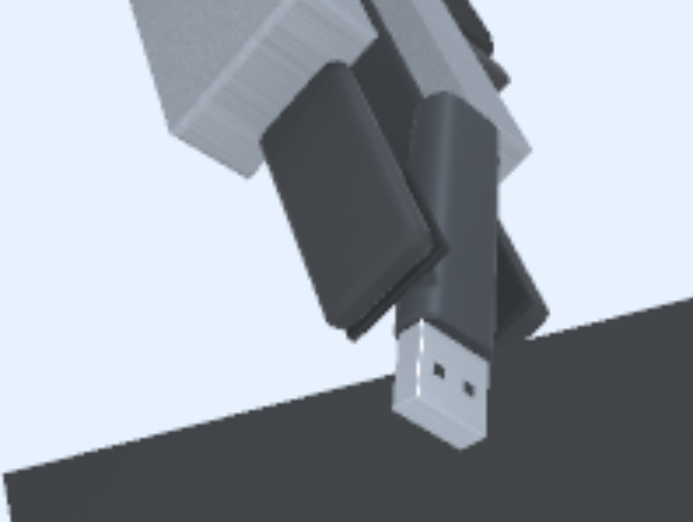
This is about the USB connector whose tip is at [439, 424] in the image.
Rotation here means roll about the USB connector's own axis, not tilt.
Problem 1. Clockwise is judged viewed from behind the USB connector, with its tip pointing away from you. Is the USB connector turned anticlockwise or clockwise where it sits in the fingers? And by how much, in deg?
clockwise, 5°
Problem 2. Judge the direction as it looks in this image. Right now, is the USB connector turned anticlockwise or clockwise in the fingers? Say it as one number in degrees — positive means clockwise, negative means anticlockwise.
-5
